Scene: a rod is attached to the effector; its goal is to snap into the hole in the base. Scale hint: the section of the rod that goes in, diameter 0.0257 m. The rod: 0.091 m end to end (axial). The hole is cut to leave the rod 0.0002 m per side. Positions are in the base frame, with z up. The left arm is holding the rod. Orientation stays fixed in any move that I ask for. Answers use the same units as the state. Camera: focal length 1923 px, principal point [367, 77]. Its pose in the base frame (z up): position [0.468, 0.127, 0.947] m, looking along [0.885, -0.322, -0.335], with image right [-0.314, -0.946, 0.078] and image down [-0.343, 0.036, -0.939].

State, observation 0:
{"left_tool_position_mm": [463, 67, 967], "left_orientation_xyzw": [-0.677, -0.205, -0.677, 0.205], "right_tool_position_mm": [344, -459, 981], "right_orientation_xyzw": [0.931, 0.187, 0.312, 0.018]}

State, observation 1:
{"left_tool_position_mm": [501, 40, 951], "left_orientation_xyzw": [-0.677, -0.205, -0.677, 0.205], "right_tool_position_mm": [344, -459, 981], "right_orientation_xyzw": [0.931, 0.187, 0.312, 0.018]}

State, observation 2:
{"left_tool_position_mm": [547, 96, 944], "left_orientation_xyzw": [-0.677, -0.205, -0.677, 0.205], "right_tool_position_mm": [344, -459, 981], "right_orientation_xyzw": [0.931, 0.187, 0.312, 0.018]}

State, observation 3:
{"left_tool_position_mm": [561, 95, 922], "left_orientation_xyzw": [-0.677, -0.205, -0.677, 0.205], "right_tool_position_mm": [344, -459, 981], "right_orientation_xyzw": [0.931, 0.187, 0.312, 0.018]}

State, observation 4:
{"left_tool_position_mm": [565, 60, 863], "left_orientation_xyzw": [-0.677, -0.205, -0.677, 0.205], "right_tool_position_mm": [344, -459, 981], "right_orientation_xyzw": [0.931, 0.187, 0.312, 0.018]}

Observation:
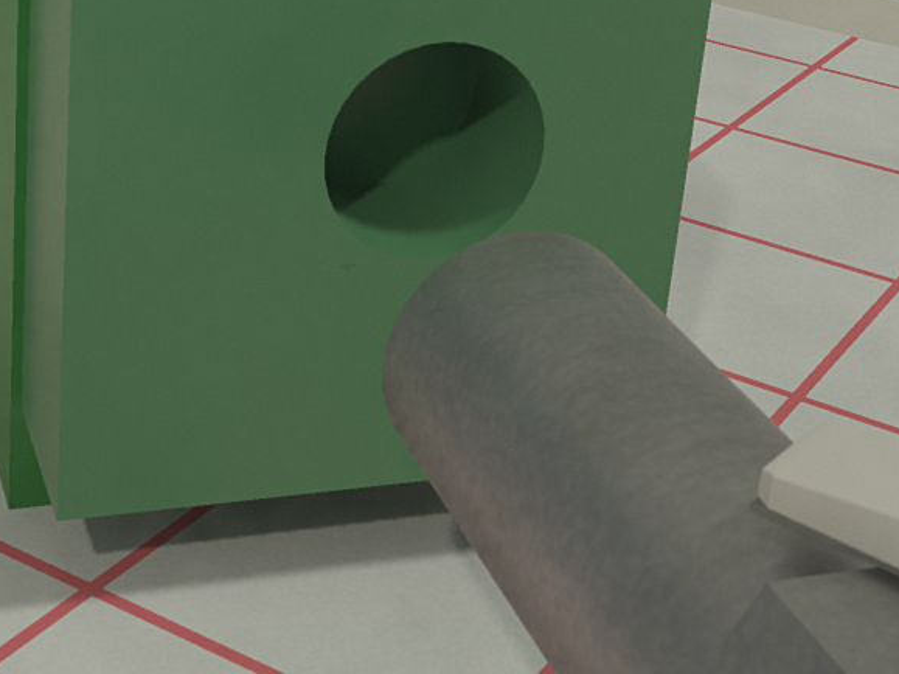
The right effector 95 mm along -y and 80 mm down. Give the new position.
[344, -554, 901]
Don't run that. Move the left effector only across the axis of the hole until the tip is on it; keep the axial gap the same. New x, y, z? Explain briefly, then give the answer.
Now at [565, 60, 863]
Move by [0, -6, 5]
x: 565 + 0 = 565
y: 60 - 6 = 54
z: 863 + 5 = 868
So: [565, 54, 868]
